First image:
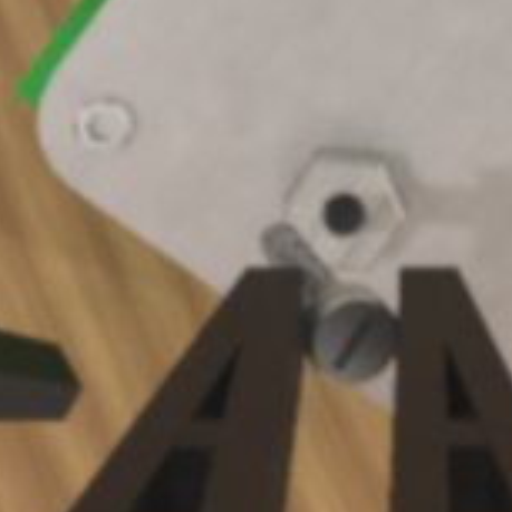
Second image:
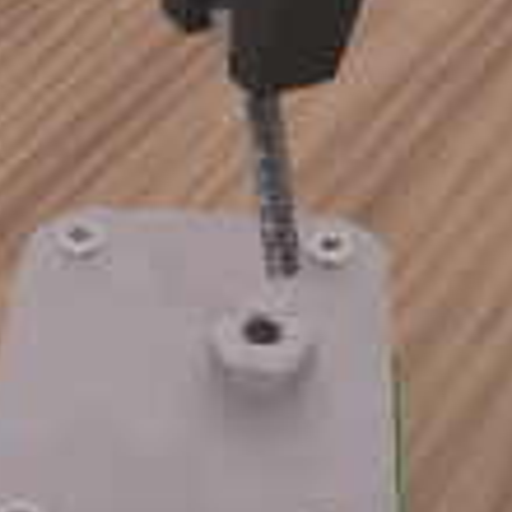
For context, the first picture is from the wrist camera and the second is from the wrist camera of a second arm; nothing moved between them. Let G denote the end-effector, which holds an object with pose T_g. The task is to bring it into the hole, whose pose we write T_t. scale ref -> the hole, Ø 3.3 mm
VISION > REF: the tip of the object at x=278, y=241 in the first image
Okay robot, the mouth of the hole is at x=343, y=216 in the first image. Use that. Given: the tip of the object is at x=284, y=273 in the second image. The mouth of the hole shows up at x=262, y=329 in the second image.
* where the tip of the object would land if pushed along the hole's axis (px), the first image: x=288, y=204
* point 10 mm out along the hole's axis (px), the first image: x=338, y=250
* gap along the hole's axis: 11 mm
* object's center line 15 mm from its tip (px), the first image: x=326, y=304

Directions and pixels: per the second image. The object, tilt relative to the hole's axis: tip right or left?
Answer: right

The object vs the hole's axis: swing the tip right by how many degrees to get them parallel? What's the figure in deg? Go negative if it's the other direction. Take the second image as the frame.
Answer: -8
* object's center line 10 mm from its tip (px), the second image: x=269, y=159

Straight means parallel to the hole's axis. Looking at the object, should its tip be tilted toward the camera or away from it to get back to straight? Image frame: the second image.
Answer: away
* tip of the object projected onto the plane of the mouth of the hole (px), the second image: x=281, y=363

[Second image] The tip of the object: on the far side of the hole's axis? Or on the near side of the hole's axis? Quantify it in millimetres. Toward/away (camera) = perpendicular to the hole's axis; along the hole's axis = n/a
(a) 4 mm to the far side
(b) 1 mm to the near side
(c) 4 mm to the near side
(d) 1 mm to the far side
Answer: c

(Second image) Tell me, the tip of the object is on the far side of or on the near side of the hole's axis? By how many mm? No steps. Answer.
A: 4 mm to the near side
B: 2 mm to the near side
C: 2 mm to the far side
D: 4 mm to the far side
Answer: A
